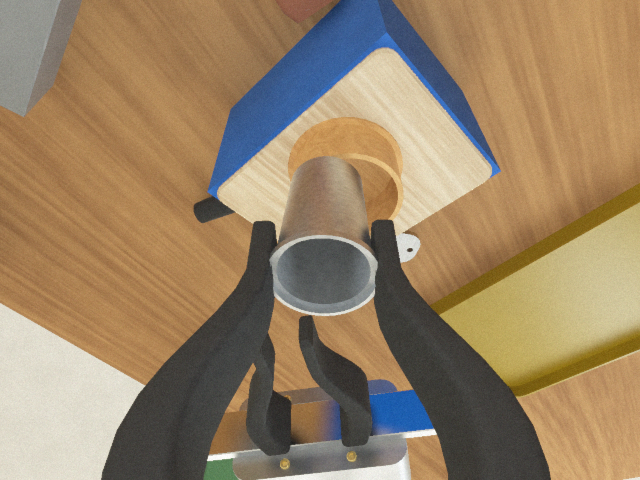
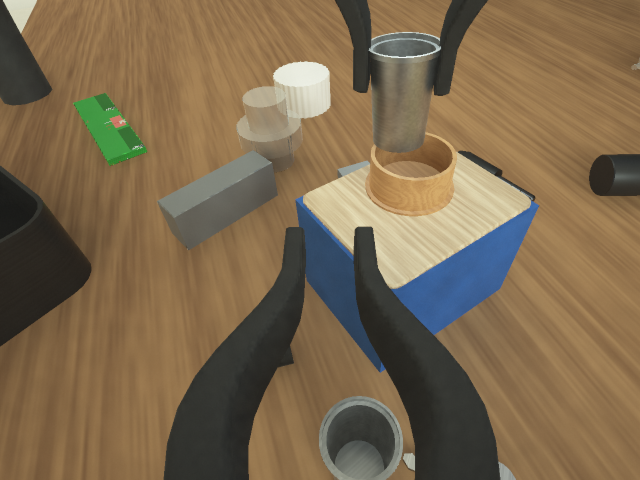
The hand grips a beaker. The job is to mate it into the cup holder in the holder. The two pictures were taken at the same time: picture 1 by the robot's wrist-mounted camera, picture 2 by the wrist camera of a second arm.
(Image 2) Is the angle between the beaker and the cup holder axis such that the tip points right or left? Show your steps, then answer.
Tip at [398, 139]
30 mm back along its center line: [402, 70]
If it were straight, that would be at [405, 72]
The difference has a component of 2.7 px left
At about 2.58 px/mm, that's 2.7 / 2.58 = 1.0 mm
Its tail end leans asin(1.0 / 30) = 2° that way, so its tip points right
So: Right
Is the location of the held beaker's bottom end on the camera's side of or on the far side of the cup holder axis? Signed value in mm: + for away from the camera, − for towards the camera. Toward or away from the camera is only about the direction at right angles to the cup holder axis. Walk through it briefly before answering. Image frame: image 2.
Image 2: tip at [398, 139], cup holder at [413, 153]
Image 1: tip at [326, 187], cup holder at [347, 200]
Let g be the gap along the axis, d the offset away from image 2's camera, and s the offset to the right in image 2
s ≈ -7.2 mm
In image 2 it looks 5.6 mm out along the axis: 0.82 g + 0.57 d + 0.01 s = 5.6
In image 1 it looks -4.6 mm out along the axis: 0.64 g - 0.76 d + 0.09 s = -4.6
Solving: g = 2.1 mm, d = 7.0 mm
So: 7.0
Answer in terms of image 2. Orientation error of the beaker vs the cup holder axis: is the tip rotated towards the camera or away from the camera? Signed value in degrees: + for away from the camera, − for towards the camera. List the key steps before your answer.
Tip at [398, 139]
30 mm back along its center line: [402, 70]
If it were straight, that would be at [405, 72]
The difference has a component of 2.0 px away from the camera
At about 1.15 px/mm, that's 2.0 / 1.15 = 1.7 mm
Its tail end leans asin(1.7 / 30) = 3° that way, so its tip points towards the camera
So: -3
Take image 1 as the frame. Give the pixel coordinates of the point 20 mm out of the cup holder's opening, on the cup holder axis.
[350, 243]
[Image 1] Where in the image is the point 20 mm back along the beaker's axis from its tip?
[325, 227]
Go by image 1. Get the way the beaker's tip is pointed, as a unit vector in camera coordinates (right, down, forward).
[0.02, -0.65, 0.76]
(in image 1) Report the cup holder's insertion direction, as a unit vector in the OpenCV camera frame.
[-0.01, -0.70, 0.72]
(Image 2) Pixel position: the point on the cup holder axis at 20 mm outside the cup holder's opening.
[419, 111]
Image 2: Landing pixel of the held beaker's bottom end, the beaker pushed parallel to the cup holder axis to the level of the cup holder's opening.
[398, 143]
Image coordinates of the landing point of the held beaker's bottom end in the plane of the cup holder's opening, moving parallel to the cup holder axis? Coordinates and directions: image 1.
[326, 183]
